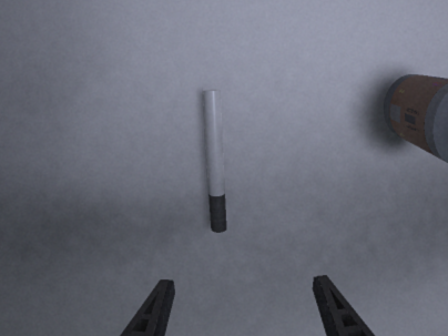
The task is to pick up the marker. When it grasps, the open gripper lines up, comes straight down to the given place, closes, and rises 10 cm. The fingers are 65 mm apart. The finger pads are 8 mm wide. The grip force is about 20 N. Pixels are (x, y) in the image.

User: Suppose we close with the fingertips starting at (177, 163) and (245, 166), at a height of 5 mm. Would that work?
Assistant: Yes.
